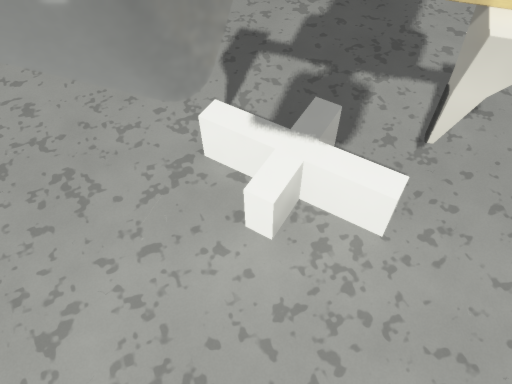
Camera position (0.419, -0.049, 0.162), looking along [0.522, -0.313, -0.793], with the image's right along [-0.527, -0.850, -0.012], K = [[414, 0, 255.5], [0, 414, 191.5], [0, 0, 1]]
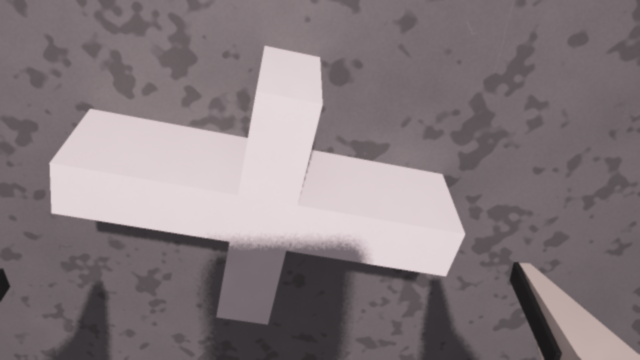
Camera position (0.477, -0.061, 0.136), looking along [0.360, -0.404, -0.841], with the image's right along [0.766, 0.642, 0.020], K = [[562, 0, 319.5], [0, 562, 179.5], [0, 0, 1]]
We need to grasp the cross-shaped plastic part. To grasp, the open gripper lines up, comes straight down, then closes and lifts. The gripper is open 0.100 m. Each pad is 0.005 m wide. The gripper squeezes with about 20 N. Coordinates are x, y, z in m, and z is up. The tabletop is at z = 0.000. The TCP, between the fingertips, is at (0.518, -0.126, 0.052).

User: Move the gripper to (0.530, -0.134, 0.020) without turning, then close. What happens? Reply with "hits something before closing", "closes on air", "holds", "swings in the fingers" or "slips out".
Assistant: holds

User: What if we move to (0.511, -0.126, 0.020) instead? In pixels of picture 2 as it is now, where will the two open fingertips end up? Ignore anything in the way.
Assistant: (39, 170) and (451, 166)

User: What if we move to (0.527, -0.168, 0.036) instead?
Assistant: (3, 345) and (390, 339)
